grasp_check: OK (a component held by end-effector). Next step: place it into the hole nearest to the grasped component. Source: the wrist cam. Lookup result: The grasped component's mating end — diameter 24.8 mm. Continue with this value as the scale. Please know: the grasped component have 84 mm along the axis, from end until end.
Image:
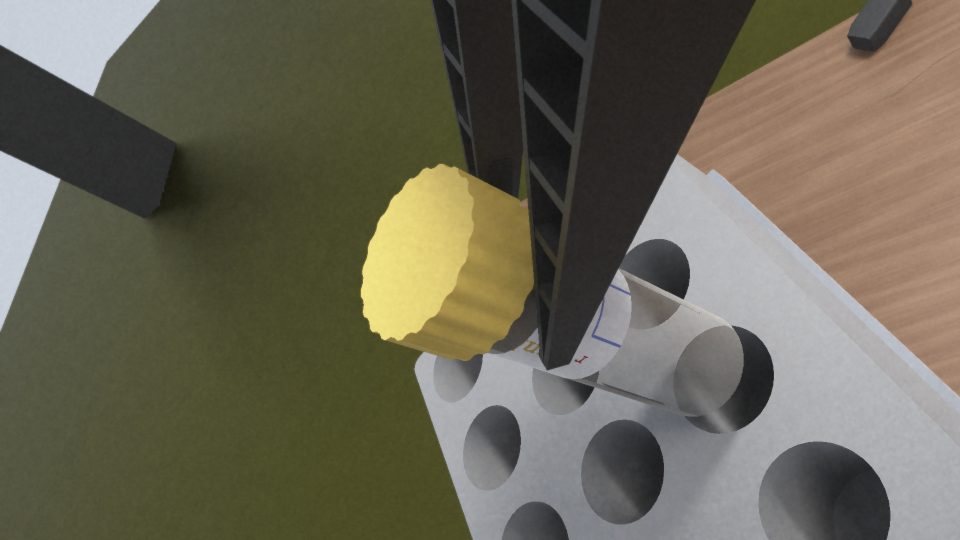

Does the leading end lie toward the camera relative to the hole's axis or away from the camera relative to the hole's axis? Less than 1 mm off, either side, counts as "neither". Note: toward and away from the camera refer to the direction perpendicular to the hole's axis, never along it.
away
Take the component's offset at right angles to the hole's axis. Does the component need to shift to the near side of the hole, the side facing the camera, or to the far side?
near
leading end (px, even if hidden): (697, 364)
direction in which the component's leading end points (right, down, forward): [0.75, 0.30, 0.59]
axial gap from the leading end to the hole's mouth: 8.4 mm
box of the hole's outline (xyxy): [673, 325, 773, 433]
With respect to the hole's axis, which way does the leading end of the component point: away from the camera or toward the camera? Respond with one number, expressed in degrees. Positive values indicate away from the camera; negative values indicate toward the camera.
0
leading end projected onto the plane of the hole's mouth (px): (716, 373)
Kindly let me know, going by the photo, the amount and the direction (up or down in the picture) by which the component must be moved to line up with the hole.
Down, 0.7 mm
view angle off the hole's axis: 33 degrees
